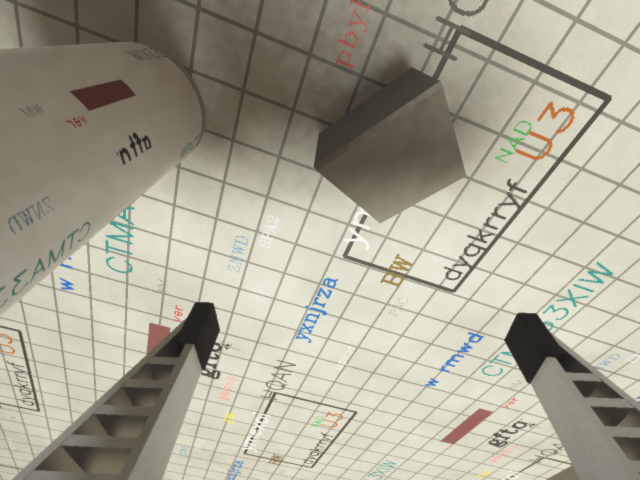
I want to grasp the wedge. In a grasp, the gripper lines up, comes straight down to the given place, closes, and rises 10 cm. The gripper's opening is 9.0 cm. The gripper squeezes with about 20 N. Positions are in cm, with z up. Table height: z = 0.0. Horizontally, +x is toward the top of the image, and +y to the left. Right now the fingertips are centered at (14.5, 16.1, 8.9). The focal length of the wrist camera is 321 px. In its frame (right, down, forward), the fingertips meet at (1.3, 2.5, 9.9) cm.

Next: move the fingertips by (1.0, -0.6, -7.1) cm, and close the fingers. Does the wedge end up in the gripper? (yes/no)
no

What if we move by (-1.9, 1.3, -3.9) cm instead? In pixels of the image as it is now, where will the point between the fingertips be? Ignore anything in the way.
(324, 283)

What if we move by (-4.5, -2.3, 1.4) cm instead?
(420, 443)

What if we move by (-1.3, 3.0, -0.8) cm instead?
(273, 328)

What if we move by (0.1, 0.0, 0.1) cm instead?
(362, 320)

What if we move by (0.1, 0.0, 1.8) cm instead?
(366, 371)

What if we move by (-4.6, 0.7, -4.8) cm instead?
(335, 313)

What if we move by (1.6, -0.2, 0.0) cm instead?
(372, 280)

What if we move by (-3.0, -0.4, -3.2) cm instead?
(362, 313)
